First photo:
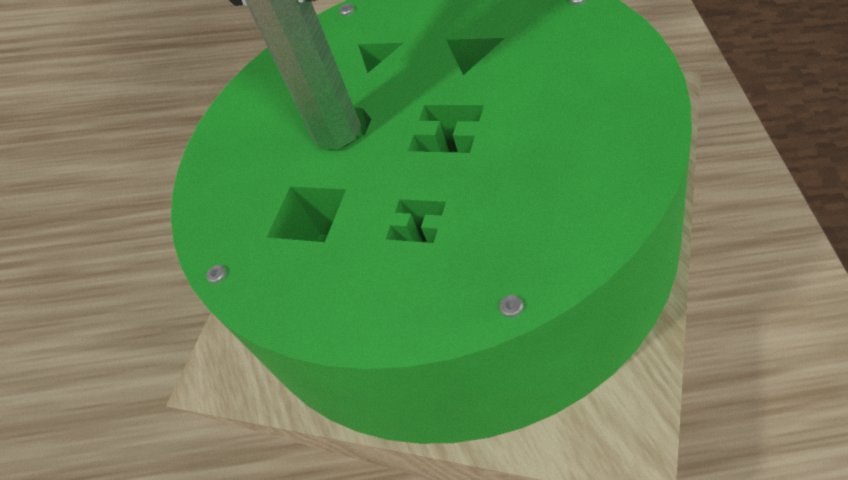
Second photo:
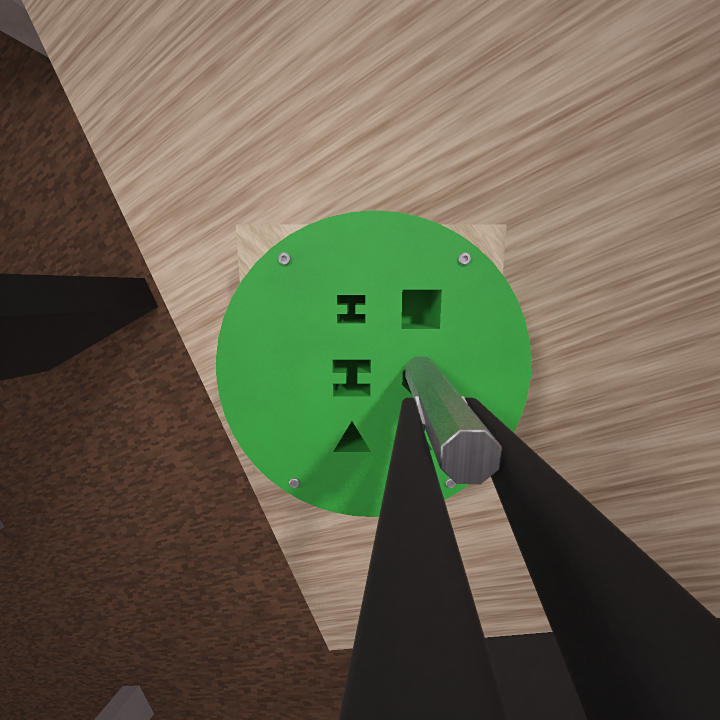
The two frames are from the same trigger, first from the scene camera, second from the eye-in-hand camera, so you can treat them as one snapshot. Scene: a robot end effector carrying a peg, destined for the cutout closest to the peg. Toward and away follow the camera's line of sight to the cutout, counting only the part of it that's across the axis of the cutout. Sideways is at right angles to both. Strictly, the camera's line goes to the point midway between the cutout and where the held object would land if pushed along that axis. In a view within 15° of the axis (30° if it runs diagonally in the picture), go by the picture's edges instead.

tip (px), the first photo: (336, 132)
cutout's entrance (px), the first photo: (344, 126)
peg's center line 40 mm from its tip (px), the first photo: (288, 24)
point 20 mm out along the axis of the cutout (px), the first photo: (321, 77)
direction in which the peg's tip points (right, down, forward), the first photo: [0.21, 0.58, 0.79]
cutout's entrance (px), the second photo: (418, 378)
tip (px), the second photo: (420, 370)
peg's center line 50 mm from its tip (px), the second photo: (440, 405)
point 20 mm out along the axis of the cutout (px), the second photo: (426, 389)
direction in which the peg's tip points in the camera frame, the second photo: [0.03, -0.22, 0.98]
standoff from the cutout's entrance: 2.0 mm
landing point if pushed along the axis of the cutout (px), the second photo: (419, 369)
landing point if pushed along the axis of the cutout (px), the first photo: (339, 136)

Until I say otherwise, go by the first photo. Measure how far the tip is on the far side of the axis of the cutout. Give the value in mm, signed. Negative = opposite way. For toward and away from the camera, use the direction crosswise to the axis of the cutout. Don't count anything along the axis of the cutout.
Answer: -3.4

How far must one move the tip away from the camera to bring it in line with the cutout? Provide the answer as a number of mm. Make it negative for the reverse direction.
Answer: 3.4

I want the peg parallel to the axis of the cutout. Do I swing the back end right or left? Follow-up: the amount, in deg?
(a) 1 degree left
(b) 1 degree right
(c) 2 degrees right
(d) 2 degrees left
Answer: d

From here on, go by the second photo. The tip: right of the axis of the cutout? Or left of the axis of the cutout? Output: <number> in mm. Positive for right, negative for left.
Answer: 0.3
